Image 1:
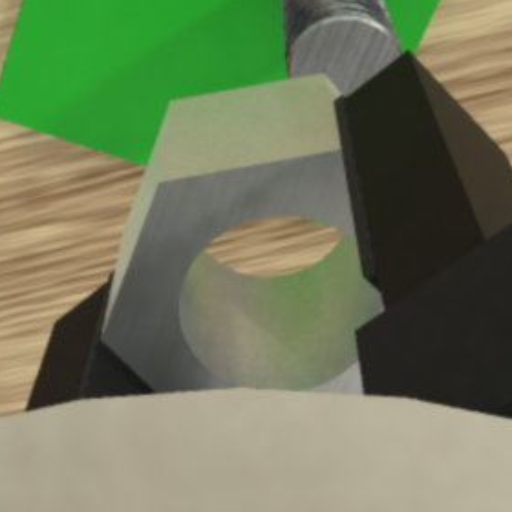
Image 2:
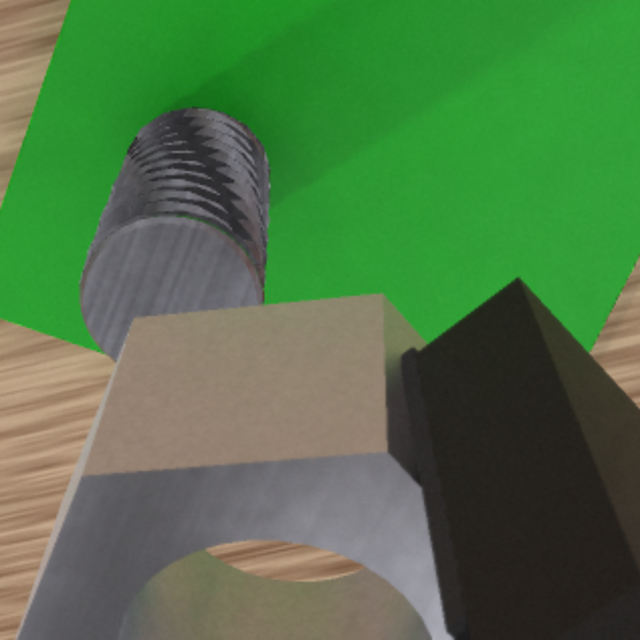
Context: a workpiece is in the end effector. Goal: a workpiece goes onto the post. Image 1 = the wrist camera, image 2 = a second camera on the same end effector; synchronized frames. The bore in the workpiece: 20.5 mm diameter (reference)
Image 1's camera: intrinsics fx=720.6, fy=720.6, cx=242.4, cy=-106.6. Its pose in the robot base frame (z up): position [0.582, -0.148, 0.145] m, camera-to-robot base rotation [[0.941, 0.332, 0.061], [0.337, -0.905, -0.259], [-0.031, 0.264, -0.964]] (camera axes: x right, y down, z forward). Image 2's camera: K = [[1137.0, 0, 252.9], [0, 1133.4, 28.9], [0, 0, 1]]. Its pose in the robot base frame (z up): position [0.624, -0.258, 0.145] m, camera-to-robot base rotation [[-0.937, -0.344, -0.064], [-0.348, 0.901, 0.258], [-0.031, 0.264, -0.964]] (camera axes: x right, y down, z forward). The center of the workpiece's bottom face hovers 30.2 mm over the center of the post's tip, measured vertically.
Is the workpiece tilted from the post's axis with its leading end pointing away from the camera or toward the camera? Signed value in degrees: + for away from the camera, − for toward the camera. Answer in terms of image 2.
-4.6
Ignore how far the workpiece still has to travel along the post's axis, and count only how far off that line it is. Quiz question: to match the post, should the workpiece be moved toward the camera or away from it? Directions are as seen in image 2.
Away from it
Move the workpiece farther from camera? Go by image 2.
Yes
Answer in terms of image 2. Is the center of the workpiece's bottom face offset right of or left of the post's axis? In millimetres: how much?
right, 12.3 mm
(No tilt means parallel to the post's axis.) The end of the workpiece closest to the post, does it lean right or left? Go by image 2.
It leans right.
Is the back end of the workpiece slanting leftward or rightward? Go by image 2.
It slants leftward.
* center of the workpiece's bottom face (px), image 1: x=269, y=203
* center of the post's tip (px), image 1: x=345, y=70
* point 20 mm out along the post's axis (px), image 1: x=361, y=144
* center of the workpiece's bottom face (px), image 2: x=291, y=479
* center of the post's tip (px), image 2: x=170, y=303
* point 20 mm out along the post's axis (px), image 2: x=147, y=416
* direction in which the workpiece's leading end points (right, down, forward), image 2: [0.09, -0.34, 0.94]
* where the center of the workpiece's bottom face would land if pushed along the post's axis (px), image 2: x=291, y=290
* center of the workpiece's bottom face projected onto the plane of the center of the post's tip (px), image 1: x=268, y=79
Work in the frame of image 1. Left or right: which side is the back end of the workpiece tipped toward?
Right
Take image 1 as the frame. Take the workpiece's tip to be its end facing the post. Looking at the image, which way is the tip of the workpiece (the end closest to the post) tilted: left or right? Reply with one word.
left
